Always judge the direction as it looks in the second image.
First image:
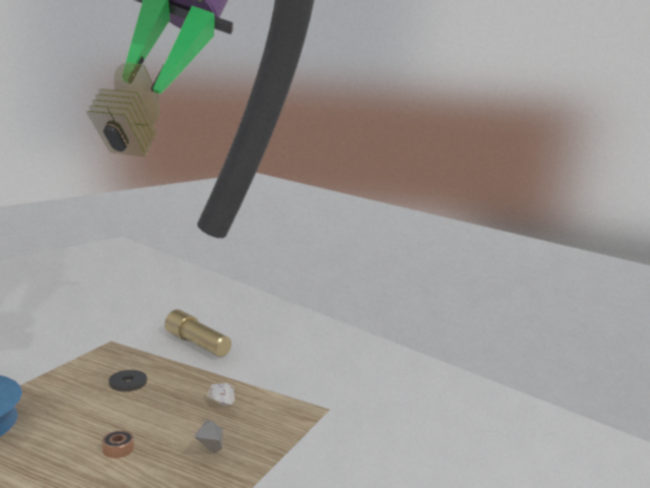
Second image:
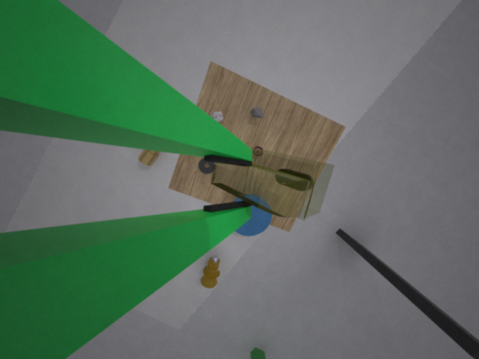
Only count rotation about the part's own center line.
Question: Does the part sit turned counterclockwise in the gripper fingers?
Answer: no

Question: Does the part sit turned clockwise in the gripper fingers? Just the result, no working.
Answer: yes
